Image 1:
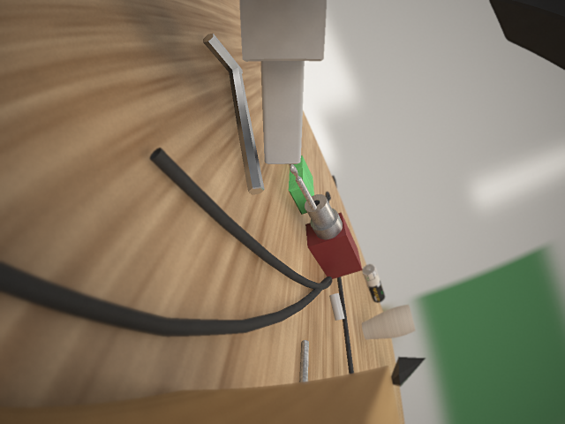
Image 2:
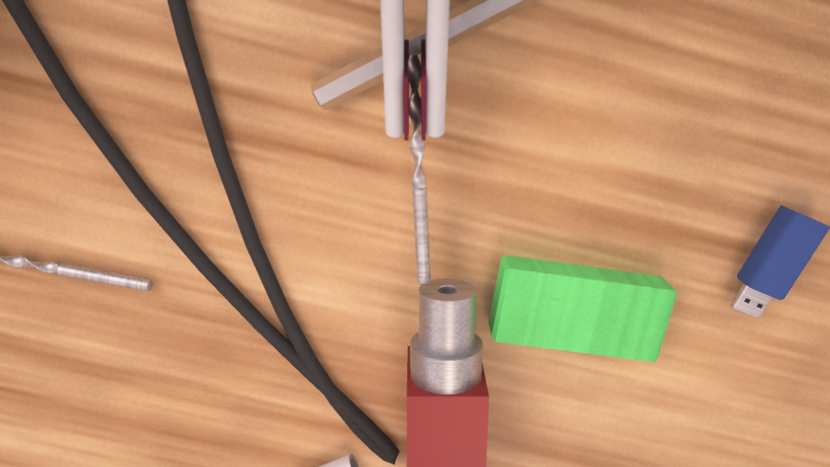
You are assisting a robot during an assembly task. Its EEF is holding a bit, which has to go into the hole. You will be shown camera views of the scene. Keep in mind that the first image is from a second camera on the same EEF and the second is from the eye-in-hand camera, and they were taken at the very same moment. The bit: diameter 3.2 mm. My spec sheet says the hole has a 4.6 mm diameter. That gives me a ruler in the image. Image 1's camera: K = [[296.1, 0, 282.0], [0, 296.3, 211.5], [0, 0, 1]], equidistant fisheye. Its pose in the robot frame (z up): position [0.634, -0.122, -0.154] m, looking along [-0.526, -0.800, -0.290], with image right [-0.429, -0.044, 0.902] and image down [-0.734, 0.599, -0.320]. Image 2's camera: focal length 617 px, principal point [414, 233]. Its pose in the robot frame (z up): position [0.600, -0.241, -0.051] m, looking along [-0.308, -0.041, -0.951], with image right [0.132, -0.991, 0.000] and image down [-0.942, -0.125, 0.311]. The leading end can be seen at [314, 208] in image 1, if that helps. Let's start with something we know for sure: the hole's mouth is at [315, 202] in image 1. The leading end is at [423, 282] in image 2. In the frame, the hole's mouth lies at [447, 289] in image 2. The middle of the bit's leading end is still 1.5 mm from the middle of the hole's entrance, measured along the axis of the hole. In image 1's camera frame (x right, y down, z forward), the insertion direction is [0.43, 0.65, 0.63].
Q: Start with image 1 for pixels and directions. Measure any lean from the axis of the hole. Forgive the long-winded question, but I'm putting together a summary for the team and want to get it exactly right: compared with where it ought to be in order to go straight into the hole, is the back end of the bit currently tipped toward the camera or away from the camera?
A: Toward

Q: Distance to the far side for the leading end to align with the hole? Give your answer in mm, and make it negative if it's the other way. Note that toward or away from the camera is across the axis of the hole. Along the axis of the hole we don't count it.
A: +5.2

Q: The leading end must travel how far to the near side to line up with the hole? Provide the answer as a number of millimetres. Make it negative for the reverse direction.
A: -5.2
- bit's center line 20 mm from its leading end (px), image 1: [300, 182]
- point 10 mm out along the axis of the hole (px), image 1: [308, 190]
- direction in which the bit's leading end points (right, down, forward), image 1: [0.41, 0.62, 0.67]
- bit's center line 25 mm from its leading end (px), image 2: [418, 178]
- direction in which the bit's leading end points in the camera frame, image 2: [0.05, 0.94, 0.33]
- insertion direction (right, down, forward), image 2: [0.00, 0.95, 0.31]
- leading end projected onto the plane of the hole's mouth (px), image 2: [423, 288]
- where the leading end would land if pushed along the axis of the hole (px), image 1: [315, 210]

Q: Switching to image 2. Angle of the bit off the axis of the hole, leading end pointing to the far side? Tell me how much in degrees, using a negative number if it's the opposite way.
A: +1
